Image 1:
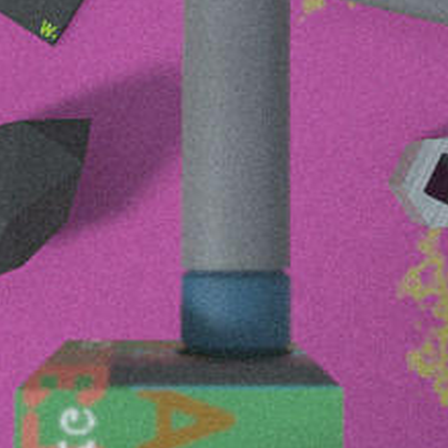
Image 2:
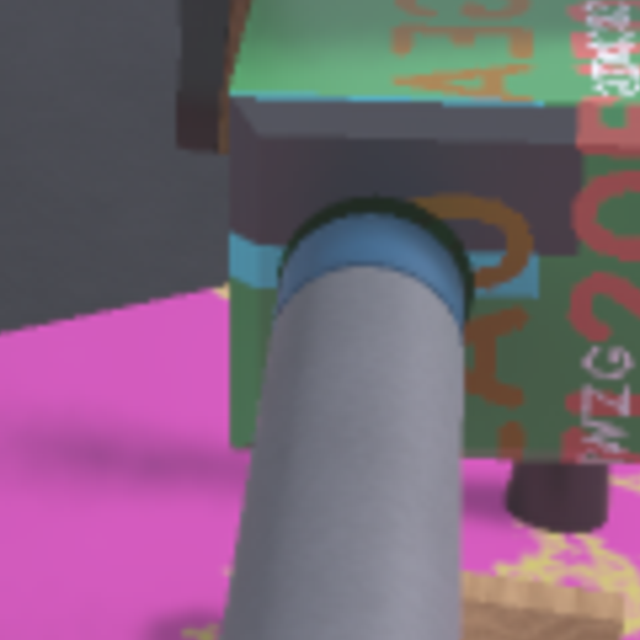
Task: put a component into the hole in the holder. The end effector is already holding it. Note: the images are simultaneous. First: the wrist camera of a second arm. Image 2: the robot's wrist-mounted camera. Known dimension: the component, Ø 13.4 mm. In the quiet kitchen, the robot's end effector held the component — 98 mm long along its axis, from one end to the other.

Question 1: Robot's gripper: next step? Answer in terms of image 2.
It's lined up and straight, so guide it straight in.
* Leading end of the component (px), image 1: (235, 349)
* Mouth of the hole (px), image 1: (233, 351)
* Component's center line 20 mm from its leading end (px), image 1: (236, 184)
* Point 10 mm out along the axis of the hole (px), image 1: (234, 267)
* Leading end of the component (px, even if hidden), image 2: (371, 292)
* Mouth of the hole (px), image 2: (375, 286)
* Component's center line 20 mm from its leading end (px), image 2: (359, 427)
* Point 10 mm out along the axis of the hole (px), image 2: (369, 350)
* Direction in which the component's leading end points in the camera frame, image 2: [0.04, -0.35, 0.94]
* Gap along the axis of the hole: 0 mm
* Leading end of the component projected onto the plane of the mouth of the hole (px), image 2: (371, 292)
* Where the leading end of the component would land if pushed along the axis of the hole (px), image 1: (235, 351)
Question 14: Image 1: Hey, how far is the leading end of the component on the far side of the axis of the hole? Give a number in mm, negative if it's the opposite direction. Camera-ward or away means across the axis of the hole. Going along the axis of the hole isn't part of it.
0
